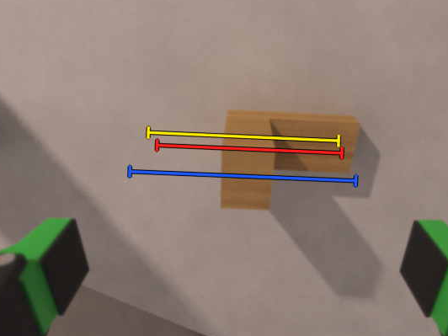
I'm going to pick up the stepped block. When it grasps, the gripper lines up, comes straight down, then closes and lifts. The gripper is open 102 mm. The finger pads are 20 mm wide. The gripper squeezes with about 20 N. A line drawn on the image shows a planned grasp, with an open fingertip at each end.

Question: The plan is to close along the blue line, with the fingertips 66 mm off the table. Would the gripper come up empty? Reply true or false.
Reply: true
